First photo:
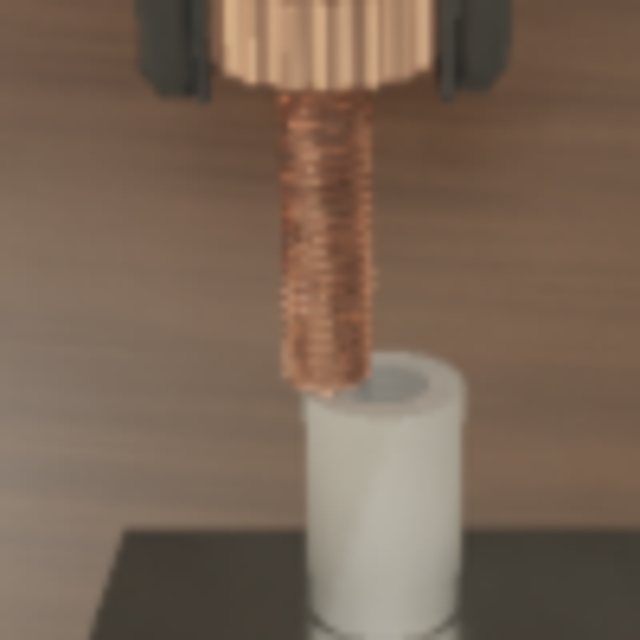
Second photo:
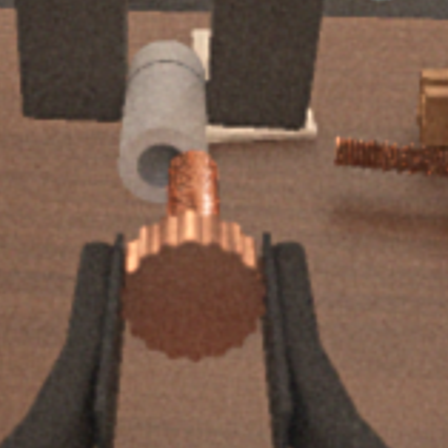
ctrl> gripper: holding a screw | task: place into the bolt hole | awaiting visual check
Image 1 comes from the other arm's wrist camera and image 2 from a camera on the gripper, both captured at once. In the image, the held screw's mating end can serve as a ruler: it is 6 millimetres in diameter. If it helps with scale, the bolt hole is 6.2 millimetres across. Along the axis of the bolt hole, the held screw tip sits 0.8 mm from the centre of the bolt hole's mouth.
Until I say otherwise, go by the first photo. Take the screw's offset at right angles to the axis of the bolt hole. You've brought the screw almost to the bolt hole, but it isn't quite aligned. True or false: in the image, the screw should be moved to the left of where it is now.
False

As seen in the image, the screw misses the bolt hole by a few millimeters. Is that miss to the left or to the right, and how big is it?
To the left, 3.7 mm

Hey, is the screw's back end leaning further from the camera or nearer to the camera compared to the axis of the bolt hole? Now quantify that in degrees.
Nearer, 5°

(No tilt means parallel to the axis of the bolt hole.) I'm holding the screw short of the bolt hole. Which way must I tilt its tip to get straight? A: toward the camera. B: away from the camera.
A

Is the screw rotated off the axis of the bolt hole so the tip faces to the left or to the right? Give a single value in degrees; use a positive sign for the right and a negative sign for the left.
0

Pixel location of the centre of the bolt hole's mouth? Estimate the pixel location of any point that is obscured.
[384, 384]

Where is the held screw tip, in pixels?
[329, 372]

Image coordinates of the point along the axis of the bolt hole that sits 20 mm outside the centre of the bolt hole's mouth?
[384, 96]

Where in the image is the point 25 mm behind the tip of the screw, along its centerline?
[323, 16]

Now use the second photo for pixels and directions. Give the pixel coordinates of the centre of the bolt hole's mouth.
[162, 166]

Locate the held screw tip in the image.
[192, 171]

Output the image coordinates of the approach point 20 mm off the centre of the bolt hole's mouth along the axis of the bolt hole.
[157, 266]

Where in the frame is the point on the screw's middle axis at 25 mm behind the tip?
[192, 284]

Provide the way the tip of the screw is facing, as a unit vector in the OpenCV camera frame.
[0.00, -0.53, 0.85]

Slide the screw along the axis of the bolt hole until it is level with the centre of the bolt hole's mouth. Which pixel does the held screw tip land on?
[193, 167]

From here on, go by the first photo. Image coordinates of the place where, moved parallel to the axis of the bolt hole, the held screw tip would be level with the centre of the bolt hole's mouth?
[329, 384]

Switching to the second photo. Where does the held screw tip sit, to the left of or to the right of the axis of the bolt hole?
Right

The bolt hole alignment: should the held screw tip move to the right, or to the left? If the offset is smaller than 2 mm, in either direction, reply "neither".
Left
